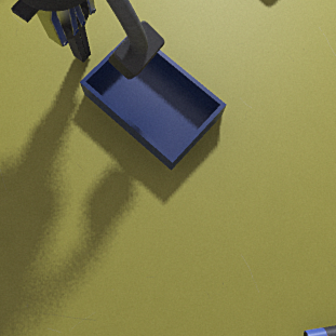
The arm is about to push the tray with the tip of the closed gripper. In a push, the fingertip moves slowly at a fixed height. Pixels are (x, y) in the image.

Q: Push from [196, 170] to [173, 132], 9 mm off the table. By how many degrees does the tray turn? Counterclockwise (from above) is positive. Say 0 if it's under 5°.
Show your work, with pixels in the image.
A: In the image, it goes mostly up.
The center of mass is at [152, 101].
The push's line passes through the center of mass.
Pushing up, through the center of mass, slides it with almost no turn.
Answer: 0
